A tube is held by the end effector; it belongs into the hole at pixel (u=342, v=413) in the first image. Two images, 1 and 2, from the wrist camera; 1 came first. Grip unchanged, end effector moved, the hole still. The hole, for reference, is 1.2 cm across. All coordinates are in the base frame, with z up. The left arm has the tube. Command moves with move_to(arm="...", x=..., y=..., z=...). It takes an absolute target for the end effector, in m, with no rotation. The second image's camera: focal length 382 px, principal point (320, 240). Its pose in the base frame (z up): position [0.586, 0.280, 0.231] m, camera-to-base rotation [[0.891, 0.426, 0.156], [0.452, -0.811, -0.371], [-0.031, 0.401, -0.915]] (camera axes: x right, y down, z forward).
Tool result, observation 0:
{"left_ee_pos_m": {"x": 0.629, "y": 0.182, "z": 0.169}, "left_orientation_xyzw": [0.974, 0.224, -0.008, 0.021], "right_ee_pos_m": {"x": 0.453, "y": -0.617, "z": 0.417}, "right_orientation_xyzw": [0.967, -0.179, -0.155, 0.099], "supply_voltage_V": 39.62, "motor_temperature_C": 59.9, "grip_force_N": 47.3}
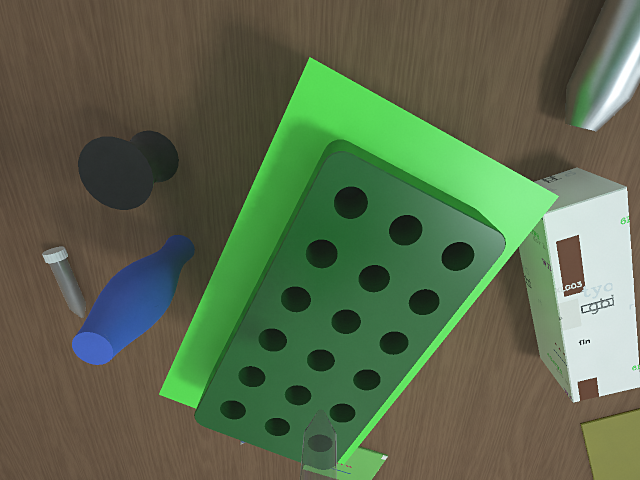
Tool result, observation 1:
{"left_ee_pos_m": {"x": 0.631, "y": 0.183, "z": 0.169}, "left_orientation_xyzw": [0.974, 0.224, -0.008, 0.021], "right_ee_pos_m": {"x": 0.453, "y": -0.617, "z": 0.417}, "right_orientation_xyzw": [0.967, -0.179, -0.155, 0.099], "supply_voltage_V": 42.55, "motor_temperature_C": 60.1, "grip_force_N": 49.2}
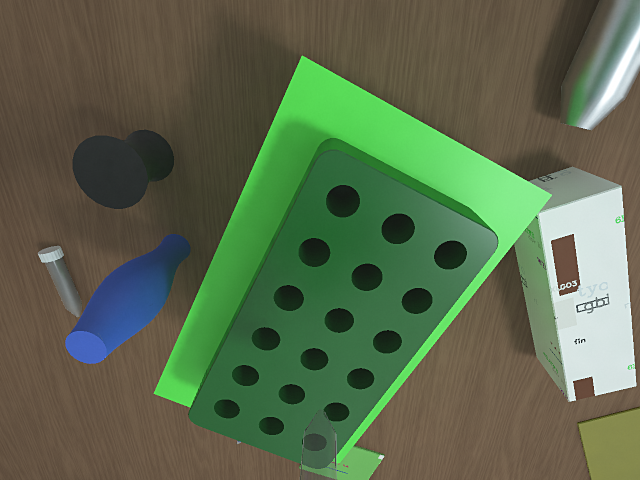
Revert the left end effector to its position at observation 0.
move_to(arm="left", x=0.629, y=0.182, z=0.169)

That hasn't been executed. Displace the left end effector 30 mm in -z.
move_to(arm="left", x=0.631, y=0.183, z=0.139)
